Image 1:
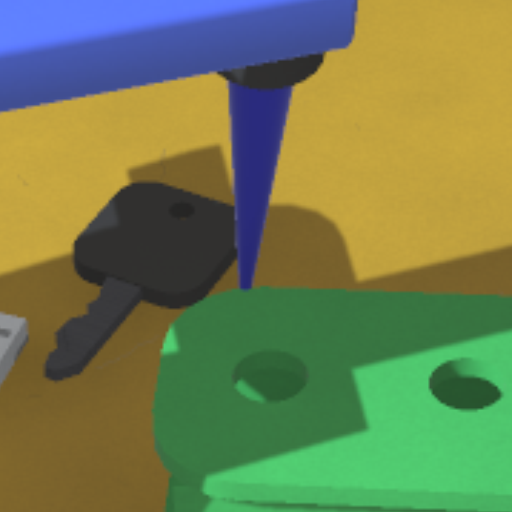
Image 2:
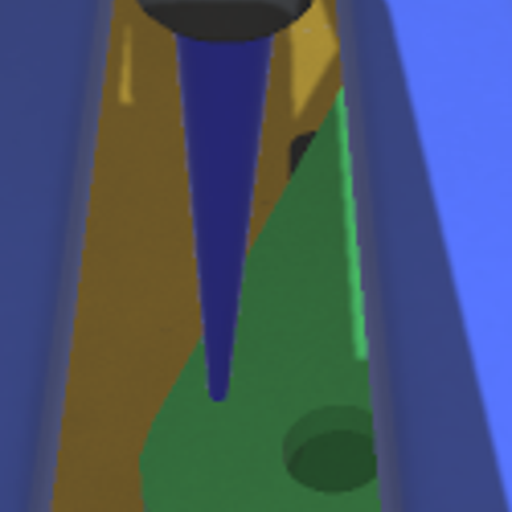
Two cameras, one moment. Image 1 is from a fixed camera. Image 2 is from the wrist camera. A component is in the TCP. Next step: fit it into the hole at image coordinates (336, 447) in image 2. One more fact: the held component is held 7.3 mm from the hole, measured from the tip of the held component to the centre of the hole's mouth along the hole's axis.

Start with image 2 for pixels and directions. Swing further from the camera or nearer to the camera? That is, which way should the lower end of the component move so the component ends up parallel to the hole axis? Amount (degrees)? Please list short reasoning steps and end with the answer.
If it were straight, the component would be seen about 45° from end-on
It's seen about 47° from end-on
Its top leans 47 - 45 = 2° further from the camera, so its lower end points nearer to the camera
So: 2° further
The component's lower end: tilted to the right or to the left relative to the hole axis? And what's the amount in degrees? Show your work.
Lower end at (218, 394)
30 mm back along its center line: (223, 98)
If it were straight, that would be at (172, 110)
The difference has a component of 51.2 px to the right
At about 12.49 px/mm, that's 51.2 / 12.49 = 4.1 mm
Its top leans asin(4.1 / 30) = 8° that way, so its lower end points to the left
So: 8° left
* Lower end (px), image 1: (245, 285)
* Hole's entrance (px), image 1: (270, 375)
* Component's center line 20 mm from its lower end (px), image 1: (253, 172)
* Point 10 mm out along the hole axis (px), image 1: (268, 316)
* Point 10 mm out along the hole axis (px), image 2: (324, 360)
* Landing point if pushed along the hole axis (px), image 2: (228, 457)
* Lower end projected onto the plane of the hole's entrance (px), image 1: (247, 328)
